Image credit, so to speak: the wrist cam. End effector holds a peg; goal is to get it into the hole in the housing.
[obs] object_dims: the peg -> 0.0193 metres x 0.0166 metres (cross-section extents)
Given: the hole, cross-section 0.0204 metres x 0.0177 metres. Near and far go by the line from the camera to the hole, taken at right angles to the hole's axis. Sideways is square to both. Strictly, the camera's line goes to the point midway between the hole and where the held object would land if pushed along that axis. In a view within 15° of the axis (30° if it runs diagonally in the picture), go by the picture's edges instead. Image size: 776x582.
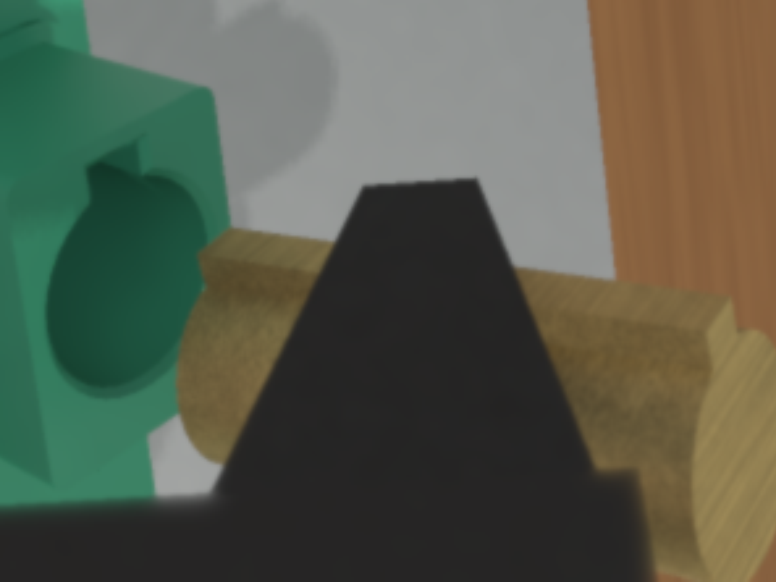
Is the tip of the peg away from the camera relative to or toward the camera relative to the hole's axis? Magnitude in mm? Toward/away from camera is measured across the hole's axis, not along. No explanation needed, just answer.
Away, 6.5 mm

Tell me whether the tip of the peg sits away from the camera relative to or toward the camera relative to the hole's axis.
Away

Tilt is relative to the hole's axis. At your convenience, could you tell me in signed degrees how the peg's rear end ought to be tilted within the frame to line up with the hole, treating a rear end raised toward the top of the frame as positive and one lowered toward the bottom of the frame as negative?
-9°

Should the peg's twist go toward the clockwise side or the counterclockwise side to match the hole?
clockwise

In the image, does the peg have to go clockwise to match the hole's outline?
Yes.

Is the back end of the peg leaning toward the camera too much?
No

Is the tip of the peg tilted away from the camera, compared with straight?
No
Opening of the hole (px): [136, 282]
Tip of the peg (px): [243, 359]
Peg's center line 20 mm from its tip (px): [447, 398]
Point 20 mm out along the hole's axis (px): [311, 352]
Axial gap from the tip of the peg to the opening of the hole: 8.5 mm
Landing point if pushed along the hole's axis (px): [173, 329]
